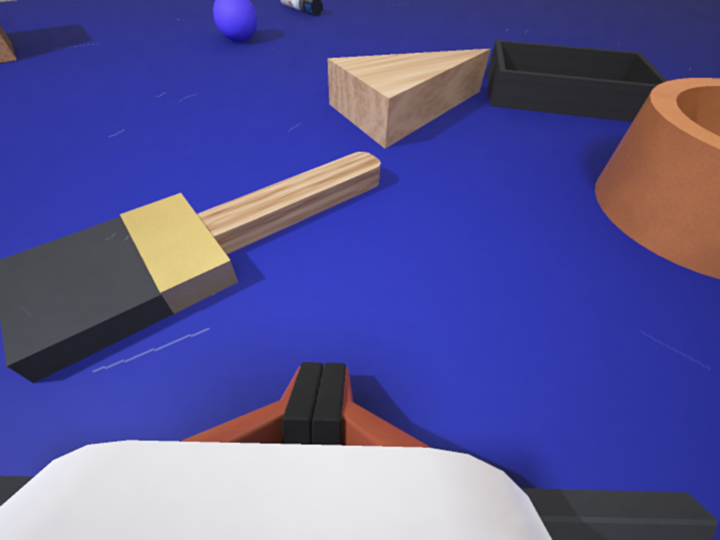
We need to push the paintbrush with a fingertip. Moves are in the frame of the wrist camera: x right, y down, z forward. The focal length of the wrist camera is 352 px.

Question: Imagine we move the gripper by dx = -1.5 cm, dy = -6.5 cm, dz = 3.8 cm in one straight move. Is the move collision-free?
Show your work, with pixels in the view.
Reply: Path of the gripper's tip: (323, 379) to (297, 197)
Height above the table: 0.6 cm to 2.1 cm
Nothing is in the way.
Answer: Yes.
